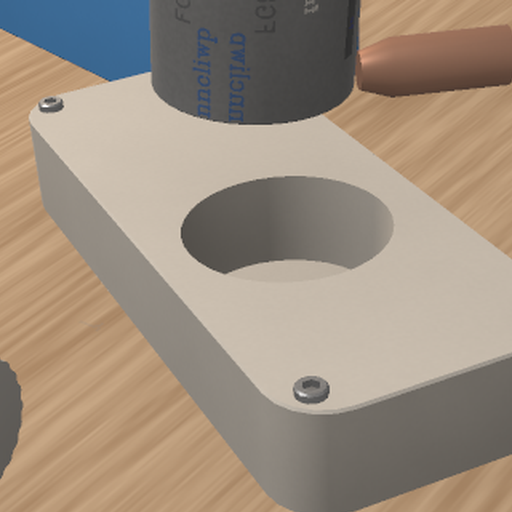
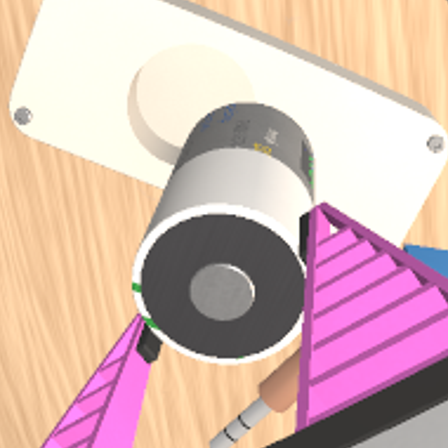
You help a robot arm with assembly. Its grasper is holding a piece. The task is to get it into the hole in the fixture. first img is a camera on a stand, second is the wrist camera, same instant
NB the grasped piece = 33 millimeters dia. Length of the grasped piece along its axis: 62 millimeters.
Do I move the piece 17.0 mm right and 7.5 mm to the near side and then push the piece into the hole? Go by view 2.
Not yet. That move goes the wrong way. Tilt the piece's tail end 3° right and 3° to the near side, pivoting on its tip. Move the piece 17.0 mm left and 7.5 mm to the near side. Then guide it straight in.
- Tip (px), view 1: (252, 81)
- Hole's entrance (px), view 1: (286, 226)
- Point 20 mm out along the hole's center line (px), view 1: (283, 108)
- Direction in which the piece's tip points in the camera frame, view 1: [0.00, 0.76, 0.65]
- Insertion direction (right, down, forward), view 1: [0.07, 0.76, 0.64]
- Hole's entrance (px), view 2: (190, 107)
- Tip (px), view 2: (247, 165)
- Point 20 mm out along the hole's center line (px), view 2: (183, 128)
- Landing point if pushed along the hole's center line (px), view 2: (249, 145)
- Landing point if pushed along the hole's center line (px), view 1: (256, 175)
